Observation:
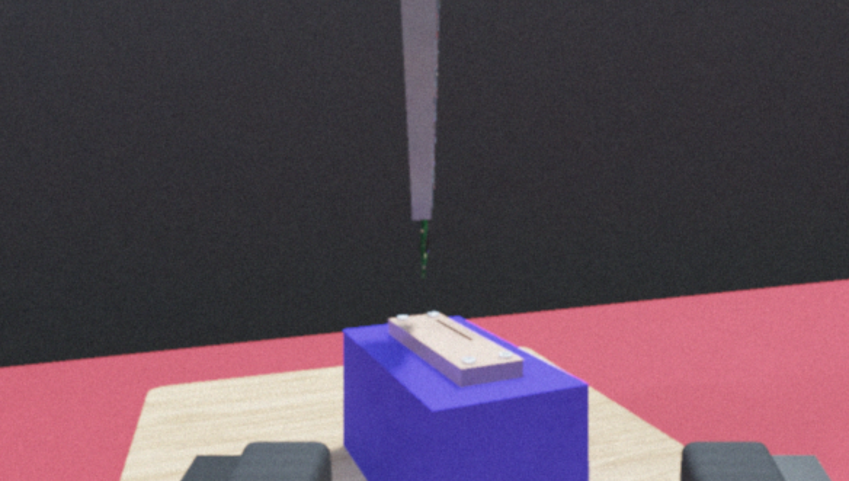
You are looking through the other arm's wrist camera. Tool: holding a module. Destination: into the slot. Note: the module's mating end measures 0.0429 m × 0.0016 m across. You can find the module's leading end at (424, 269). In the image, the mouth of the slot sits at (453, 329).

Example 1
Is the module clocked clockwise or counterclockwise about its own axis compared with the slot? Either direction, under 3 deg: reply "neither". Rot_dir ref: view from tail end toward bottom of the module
Clockwise

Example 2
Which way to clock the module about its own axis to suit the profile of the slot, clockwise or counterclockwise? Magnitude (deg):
Counterclockwise, 21 deg

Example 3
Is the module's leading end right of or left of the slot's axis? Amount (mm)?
Left, 13 mm

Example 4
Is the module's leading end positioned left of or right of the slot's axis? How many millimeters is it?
Left, 13 mm

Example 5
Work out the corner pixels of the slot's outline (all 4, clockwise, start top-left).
(434, 320), (438, 319), (474, 340), (470, 340)

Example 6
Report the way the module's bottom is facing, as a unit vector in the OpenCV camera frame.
[0.01, 1.00, 0.01]

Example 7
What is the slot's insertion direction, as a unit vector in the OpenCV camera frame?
[0.01, 1.00, -0.01]

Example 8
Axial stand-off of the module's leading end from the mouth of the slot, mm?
28 mm

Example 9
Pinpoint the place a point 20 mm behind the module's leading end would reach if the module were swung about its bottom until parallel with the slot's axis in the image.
(424, 225)

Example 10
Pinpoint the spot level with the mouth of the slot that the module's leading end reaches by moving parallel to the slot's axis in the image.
(424, 330)
